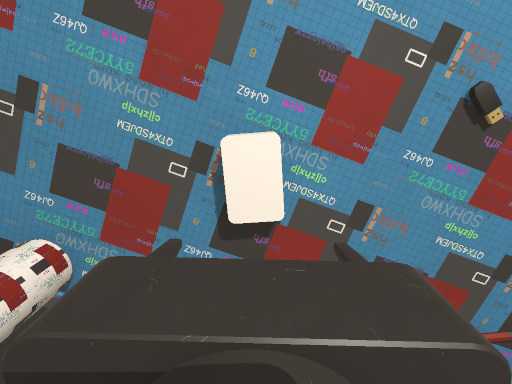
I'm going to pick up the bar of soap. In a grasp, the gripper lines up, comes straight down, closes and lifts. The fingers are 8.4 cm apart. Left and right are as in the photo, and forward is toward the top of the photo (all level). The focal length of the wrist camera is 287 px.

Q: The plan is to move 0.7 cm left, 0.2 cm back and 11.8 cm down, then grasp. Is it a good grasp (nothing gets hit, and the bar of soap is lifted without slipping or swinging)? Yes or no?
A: No

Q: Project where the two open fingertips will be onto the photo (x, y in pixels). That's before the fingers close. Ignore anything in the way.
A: [207, 192] and [295, 193]

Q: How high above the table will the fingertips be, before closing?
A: 2.8 cm

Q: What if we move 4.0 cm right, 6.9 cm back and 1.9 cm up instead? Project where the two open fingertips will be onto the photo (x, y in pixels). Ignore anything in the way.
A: [254, 374] and [407, 378]

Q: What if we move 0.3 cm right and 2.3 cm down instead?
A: [196, 227] and [329, 230]
